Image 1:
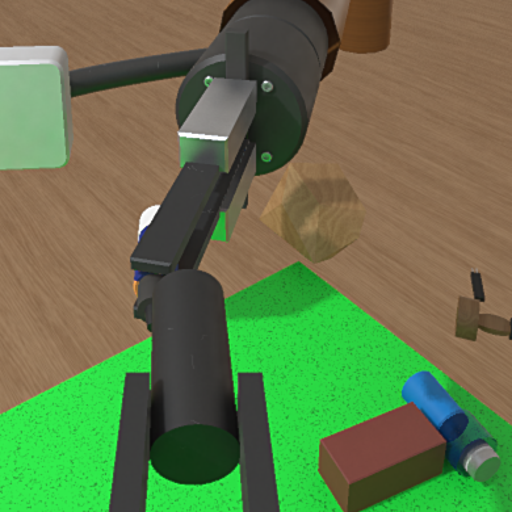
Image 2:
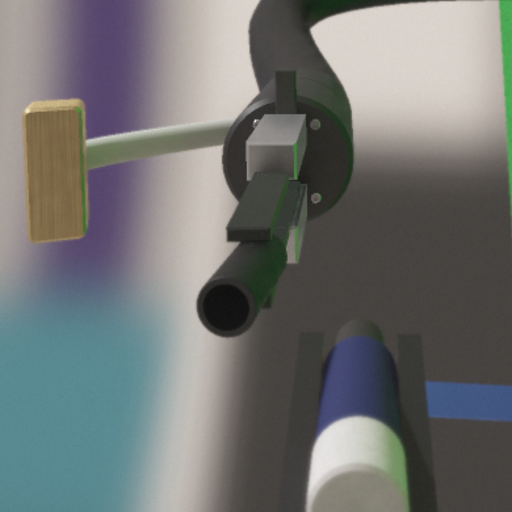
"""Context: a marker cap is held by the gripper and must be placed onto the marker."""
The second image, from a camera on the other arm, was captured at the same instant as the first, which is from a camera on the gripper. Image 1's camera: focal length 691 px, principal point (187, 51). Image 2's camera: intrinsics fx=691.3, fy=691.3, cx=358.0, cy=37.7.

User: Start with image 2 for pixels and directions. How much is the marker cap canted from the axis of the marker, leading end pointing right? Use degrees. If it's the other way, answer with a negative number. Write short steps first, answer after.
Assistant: Leading end at (226, 307)
30 mm back along its center line: (257, 263)
If it were straight, that would be at (247, 260)
The difference has a component of 10.5 px right
At about 3.48 px/mm, that's 10.5 / 3.48 = 3.0 mm
Its back end leans asin(3.0 / 30) = 6° that way, so its leading end points left
=> -6

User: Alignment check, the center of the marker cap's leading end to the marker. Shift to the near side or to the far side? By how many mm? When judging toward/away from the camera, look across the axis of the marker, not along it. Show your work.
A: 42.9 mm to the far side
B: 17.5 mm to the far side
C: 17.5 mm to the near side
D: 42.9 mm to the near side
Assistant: Image 2: leading end at (226, 307), marker at (360, 325)
Image 1: leading end at (188, 295), marker at (152, 327)
Let g be the gap along the axis, d the offset away from image 2's camera, and s the offset to the right in image 2
s ≈ -29.8 mm
In image 2 it looks 3.4 mm out along the axis: 0.44 g - 0.87 d - 0.2 s = 3.4
In image 1 it looks -6.7 mm out along the axis: 0.66 g - 0.24 d + 0.72 s = -6.7
Solving: g = 28.7 mm, d = 17.5 mm
=> C
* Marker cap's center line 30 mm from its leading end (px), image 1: (193, 422)
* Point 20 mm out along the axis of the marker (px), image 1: (148, 386)
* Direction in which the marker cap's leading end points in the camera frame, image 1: [-0.03, -0.42, 0.91]
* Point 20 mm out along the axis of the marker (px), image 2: (361, 283)
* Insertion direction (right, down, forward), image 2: [-0.01, 0.06, -1.00]
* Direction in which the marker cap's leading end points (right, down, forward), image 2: [-0.11, 0.03, -0.99]
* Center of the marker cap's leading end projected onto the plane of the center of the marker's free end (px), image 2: (197, 371)
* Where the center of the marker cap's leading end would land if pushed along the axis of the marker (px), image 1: (187, 220)

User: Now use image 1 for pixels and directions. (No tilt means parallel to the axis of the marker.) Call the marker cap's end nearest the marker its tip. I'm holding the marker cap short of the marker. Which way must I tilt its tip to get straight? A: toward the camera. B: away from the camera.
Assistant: B
